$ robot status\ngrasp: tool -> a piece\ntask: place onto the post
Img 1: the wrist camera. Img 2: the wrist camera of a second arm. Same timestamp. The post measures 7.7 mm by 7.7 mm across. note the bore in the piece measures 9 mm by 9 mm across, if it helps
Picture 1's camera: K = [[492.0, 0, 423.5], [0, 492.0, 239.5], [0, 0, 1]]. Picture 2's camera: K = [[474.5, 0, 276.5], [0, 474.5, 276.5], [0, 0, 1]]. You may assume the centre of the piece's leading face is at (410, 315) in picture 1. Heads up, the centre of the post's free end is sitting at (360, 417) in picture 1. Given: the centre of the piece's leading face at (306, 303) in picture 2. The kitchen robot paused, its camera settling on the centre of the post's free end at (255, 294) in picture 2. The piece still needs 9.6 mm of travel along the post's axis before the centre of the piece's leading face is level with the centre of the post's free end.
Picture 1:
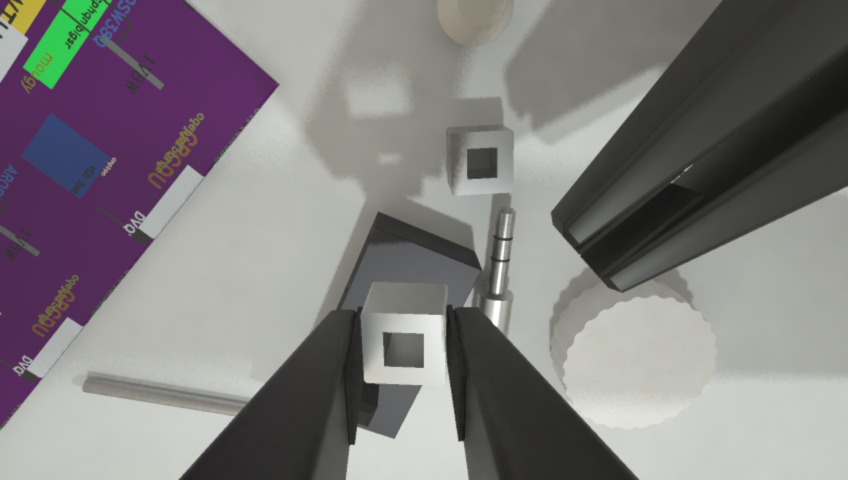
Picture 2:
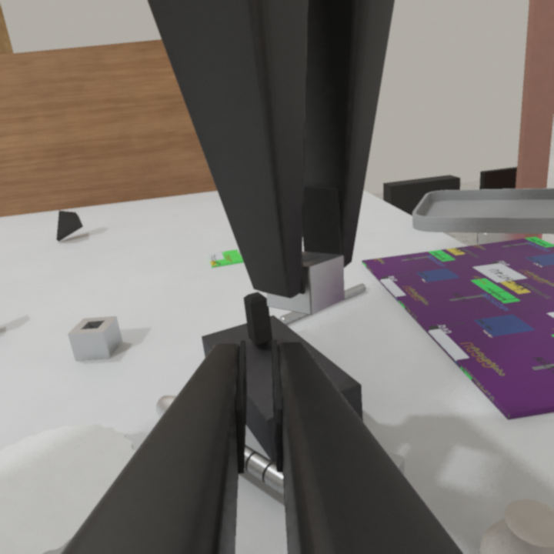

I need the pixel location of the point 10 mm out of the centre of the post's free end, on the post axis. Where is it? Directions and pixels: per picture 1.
(357, 441)

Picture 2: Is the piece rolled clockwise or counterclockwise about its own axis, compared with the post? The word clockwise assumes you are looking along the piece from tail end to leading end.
counterclockwise

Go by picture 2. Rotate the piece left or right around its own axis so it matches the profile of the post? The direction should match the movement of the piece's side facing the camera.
left

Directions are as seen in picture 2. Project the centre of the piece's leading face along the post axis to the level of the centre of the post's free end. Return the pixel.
(308, 330)

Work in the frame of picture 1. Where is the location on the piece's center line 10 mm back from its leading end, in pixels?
(405, 338)

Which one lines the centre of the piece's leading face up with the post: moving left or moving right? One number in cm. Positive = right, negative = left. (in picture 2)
-1.79

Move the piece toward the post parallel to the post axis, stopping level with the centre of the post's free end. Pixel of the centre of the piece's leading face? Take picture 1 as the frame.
(409, 298)

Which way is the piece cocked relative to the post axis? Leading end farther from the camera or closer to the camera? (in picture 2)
closer

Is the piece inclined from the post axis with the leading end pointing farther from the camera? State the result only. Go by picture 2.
no

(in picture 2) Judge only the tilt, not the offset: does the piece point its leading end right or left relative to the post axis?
left

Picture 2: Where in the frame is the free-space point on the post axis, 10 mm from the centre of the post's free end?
(252, 271)

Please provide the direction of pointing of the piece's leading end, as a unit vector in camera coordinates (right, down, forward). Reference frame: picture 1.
[0.07, -0.37, 0.92]

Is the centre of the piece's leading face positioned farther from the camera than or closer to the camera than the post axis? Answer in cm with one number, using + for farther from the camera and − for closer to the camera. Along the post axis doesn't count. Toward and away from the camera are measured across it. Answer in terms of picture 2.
-3.65

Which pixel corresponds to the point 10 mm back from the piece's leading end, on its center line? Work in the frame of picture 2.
(304, 273)

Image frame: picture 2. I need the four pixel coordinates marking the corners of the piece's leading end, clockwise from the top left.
(266, 306), (301, 292), (345, 299), (312, 315)
